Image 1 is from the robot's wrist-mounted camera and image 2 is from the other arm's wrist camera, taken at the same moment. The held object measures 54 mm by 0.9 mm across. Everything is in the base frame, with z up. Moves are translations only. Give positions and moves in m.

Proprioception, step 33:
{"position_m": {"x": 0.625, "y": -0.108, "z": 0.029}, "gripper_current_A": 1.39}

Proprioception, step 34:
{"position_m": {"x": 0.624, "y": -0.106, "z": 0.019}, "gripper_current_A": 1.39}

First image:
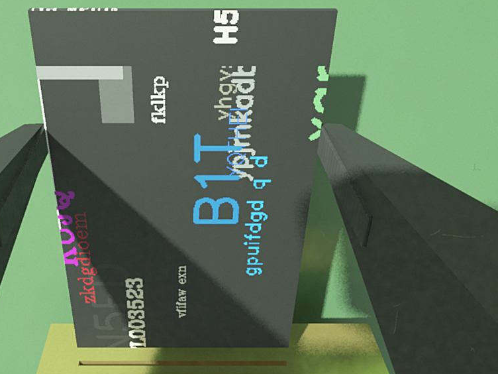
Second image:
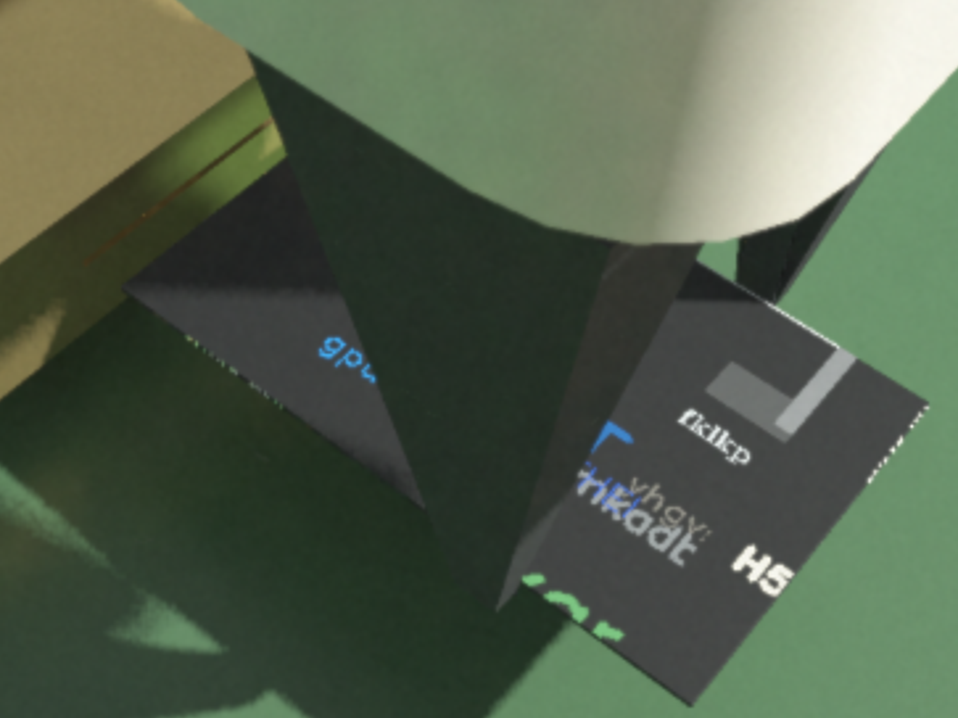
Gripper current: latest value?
1.39 A
